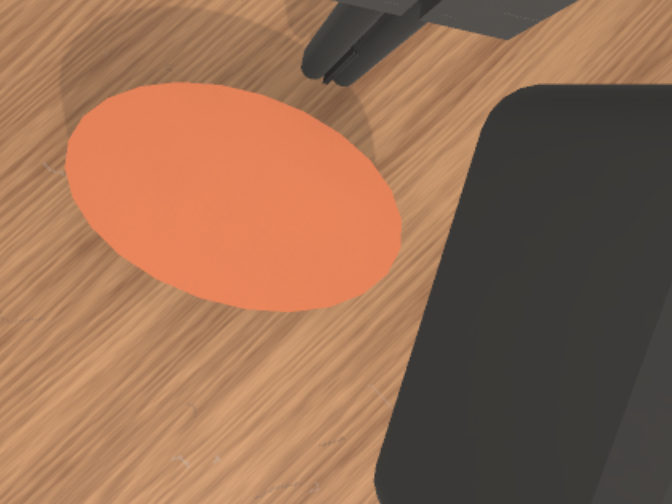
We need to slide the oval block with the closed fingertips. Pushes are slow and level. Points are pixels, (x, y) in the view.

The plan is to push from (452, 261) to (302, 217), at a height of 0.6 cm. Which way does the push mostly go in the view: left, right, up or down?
left

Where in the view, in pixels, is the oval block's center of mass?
(229, 195)

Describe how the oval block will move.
It slides along with almost no turn.
